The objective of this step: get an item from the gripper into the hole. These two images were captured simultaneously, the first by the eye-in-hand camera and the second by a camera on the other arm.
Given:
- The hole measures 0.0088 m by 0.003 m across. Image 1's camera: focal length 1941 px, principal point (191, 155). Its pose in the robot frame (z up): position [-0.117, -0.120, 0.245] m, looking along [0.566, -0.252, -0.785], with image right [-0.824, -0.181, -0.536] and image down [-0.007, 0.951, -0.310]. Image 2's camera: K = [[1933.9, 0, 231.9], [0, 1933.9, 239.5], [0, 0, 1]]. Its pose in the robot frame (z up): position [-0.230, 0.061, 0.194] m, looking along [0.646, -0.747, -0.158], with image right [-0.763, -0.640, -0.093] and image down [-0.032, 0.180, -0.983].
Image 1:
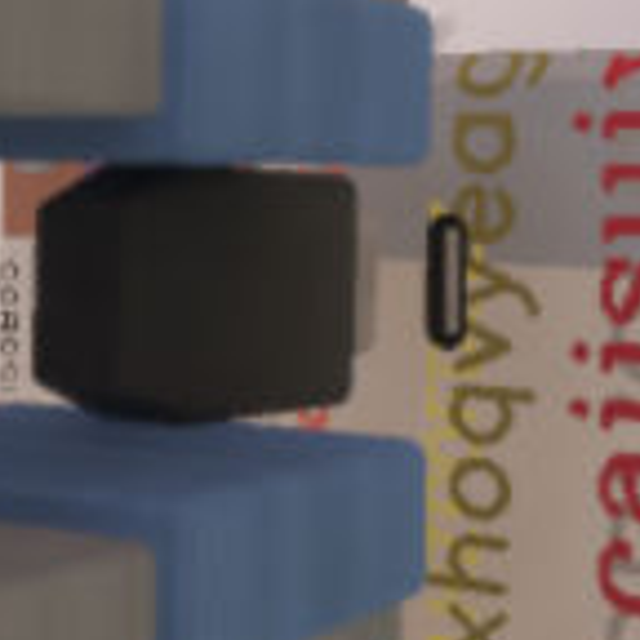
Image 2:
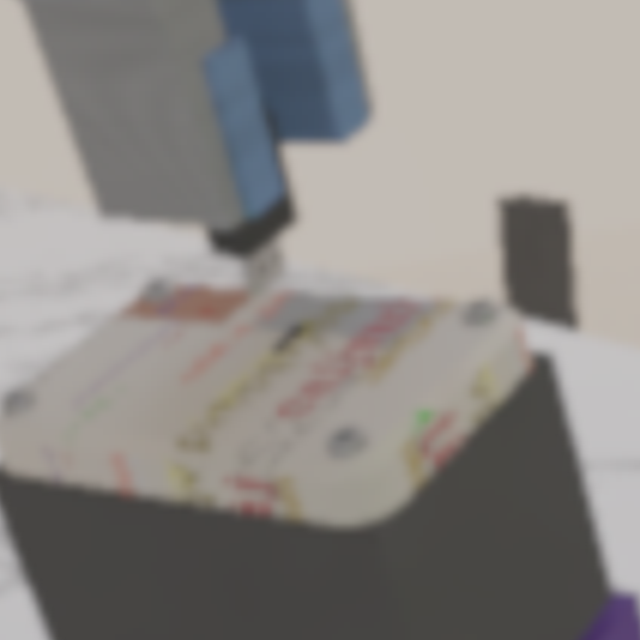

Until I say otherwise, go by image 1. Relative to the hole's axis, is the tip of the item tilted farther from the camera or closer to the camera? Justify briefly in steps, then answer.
Tip at (360, 286)
20 mm back along its center line: (178, 291)
If it were straight, that would be at (170, 302)
The difference has a component of 8.5 px closer to the camera
At about 15.76 px/mm, that's 8.5 / 15.76 = 0.5 mm
Its rear end leans asin(0.5 / 20) = 1° that way, so its tip points farther from the camera
Answer: Farther
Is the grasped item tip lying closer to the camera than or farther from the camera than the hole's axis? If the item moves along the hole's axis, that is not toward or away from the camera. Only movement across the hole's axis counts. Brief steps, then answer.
Image 1: tip at (360, 286), hole at (446, 281)
Image 2: tip at (268, 283), hole at (292, 337)
Let g be the gap along the axis, d the offset away from image 1's camera, and s the offset downward in image 1
s ≈ -0.2 mm
In image 1 it looks 5.2 mm out along the axis: 0.46 g + 0.89 d = 5.2
In image 2 it looks 8.2 mm out along the axis: 0.91 g + 0.25 d - 0.34 s = 8.2
Solving: g = 8.5 mm, d = 1.4 mm
Answer: Farther
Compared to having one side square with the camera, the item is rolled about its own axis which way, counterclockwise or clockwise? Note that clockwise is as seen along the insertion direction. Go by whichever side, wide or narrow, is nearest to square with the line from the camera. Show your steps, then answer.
Across its tip, its midline runs from (358, 354) to (362, 218)
Square to the camera, that would run from (362, 354) to (358, 218)
So it's rolled about 4° clockwise
Answer: Clockwise
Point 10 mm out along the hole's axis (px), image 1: (369, 288)
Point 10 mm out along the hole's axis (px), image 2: (273, 275)
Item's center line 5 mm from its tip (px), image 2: (259, 251)
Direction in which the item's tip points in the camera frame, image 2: [0.24, 0.90, 0.37]
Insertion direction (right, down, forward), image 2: [0.28, 0.88, 0.37]
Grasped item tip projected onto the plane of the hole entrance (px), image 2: (284, 336)
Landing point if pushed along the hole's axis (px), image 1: (426, 280)
